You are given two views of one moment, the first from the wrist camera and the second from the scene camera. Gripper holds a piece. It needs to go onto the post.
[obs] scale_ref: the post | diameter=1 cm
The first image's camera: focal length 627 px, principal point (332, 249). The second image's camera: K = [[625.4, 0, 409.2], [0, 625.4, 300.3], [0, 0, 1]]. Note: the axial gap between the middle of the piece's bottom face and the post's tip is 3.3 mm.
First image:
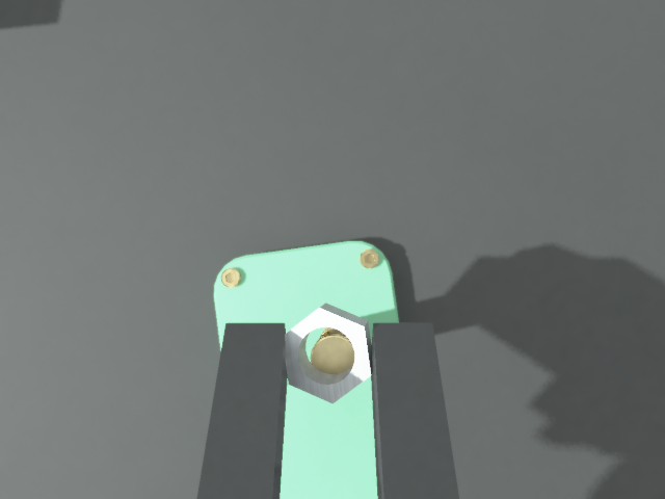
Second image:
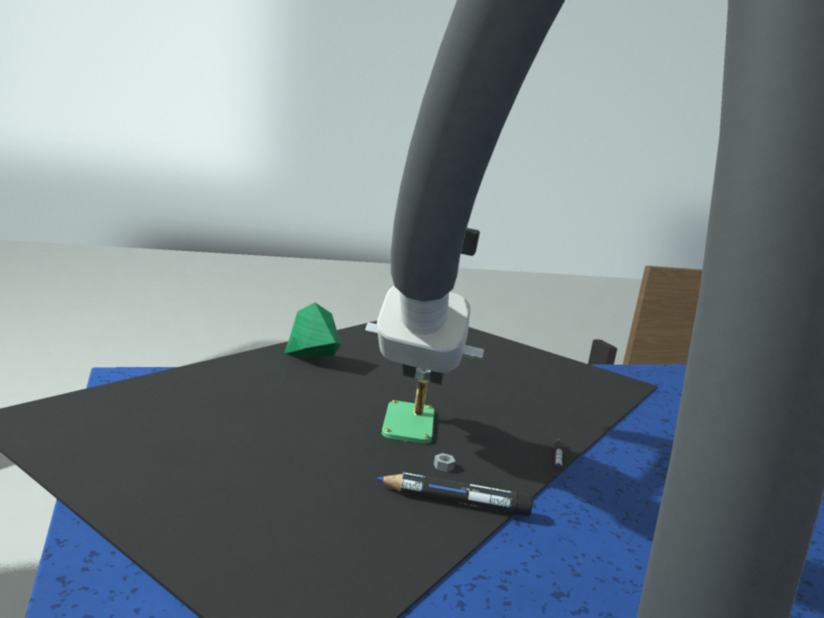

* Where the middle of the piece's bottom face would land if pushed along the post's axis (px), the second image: (423, 380)
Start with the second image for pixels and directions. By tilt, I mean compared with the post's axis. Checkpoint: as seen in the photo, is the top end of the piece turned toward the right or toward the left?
left
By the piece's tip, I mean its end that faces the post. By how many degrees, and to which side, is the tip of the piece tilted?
6° to the right
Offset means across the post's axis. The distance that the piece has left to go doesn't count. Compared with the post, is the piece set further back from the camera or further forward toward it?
Further back
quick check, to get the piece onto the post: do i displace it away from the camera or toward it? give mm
toward the camera, 3 mm
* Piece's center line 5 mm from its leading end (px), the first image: (328, 352)
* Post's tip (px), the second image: (422, 381)
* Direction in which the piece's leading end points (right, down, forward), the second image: [-0.02, 0.96, 0.29]
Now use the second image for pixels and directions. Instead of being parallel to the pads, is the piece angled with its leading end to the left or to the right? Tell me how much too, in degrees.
Unclear from this view: somewhere between 8° left and 21° right. A closer look or another angle would help.
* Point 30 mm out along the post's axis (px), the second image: (427, 353)
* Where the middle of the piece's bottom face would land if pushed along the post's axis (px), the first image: (333, 345)
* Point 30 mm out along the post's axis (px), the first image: (325, 383)
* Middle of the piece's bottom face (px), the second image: (423, 377)
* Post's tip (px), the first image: (333, 358)
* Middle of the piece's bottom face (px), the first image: (332, 347)
